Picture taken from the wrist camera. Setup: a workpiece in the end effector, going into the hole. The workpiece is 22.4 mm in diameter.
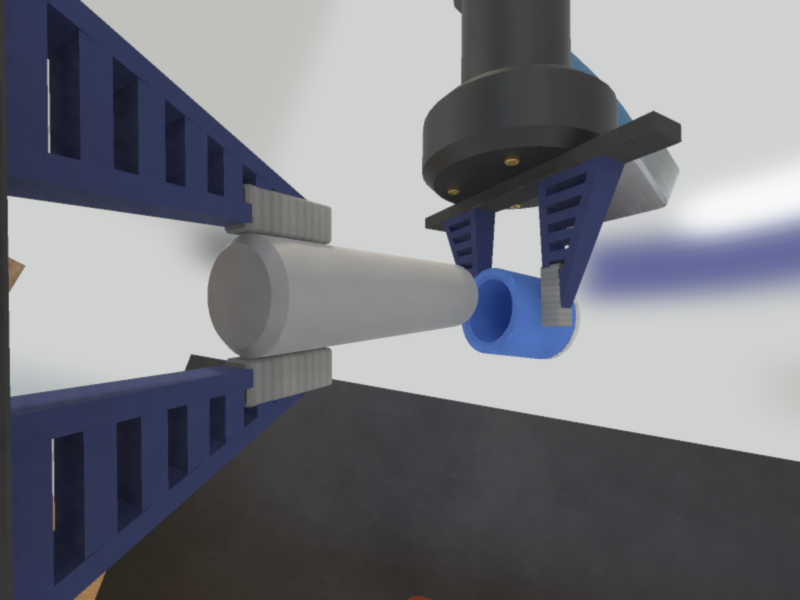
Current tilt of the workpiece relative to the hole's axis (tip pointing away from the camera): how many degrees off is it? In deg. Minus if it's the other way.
30
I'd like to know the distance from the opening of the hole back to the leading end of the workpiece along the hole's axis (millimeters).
16.2 mm
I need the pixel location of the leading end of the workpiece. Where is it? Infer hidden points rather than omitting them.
[450, 295]
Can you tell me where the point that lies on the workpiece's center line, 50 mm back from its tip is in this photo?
[363, 295]
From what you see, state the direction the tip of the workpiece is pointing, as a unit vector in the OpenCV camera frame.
[0.55, -0.01, 0.84]
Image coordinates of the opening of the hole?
[486, 310]
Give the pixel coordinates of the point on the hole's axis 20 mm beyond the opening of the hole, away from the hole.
[442, 302]
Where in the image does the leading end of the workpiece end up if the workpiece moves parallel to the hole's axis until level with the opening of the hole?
[486, 301]
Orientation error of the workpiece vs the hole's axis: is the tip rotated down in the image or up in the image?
up
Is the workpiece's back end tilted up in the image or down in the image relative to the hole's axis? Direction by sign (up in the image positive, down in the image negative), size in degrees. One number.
-5
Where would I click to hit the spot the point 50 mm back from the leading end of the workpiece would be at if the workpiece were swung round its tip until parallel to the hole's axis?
[314, 270]
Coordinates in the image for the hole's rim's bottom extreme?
[481, 341]
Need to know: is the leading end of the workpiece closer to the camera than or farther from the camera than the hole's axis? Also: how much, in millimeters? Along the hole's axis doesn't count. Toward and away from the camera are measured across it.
farther, 1.3 mm
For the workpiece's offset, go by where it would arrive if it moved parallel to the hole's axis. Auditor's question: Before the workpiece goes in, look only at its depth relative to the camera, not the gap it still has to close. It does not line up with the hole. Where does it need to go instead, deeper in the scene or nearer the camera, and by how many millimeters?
Nearer the camera, 1.3 mm
